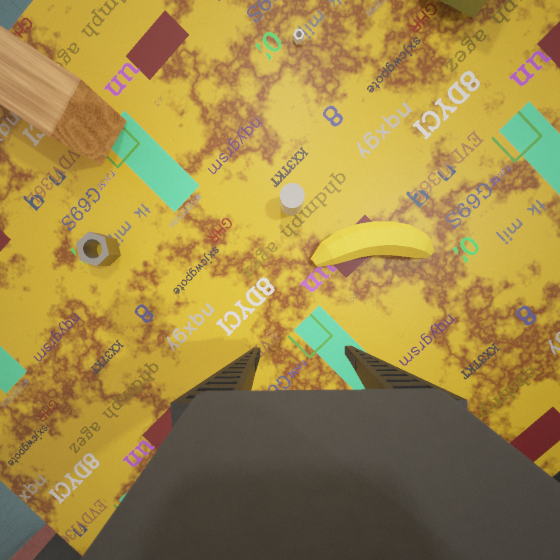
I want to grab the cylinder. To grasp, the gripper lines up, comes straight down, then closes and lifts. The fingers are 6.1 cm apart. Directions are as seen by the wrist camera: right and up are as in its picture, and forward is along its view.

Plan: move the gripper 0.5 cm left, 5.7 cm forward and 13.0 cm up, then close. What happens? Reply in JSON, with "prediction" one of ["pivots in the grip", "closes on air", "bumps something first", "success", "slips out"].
{"prediction": "success"}

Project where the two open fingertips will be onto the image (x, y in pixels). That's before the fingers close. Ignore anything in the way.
(260, 201) and (322, 199)
